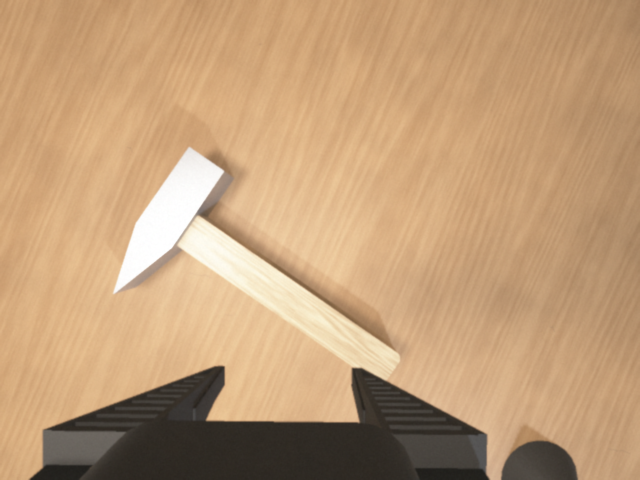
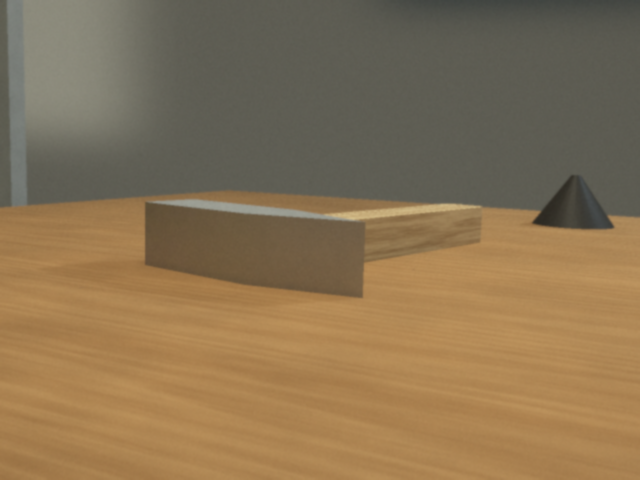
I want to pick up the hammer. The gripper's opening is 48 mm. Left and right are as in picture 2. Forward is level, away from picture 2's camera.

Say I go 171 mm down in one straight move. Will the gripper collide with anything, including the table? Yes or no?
Yes
